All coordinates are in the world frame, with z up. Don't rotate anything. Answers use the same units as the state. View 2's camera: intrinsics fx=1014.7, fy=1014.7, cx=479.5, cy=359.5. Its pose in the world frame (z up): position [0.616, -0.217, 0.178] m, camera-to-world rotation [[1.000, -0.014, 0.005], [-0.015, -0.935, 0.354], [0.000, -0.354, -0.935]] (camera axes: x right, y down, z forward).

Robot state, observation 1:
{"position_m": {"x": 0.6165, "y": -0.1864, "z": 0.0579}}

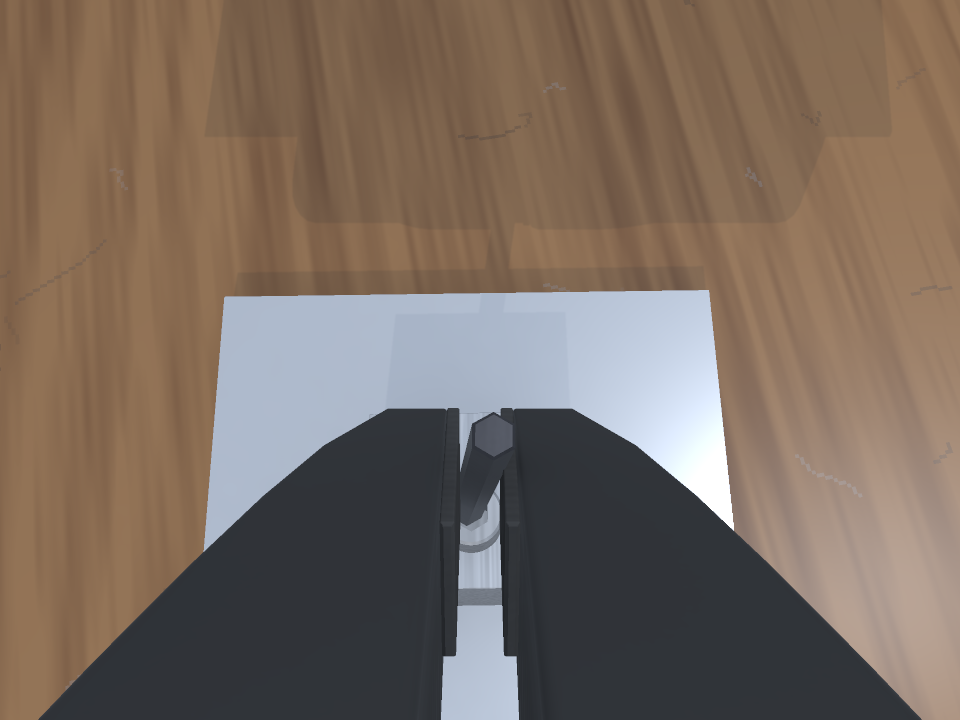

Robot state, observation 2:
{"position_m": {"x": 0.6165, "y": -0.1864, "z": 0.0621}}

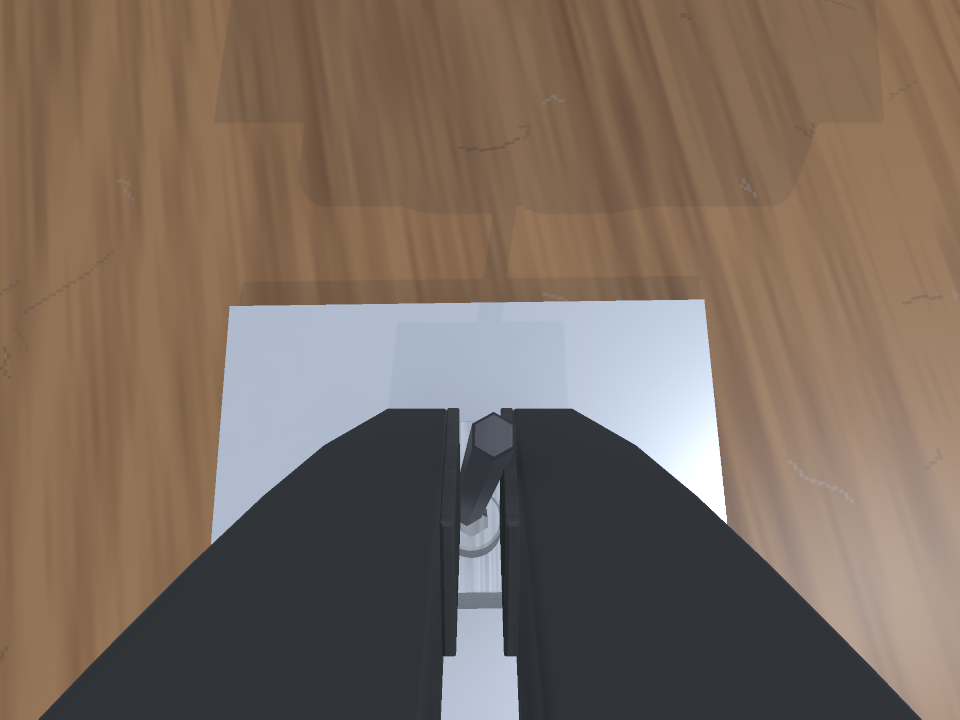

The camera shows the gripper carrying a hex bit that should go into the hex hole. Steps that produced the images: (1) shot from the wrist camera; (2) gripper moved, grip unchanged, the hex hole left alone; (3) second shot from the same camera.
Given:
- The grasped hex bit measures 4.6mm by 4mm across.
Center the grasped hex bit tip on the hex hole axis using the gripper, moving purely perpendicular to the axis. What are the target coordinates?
{"x": 0.6171, "y": -0.1864, "z": 0.0621}

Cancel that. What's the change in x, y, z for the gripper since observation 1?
{"x": 0.0000, "y": 0.0000, "z": 0.0042}

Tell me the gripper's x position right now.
0.6165

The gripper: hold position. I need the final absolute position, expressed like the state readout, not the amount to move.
{"x": 0.6165, "y": -0.1864, "z": 0.0621}
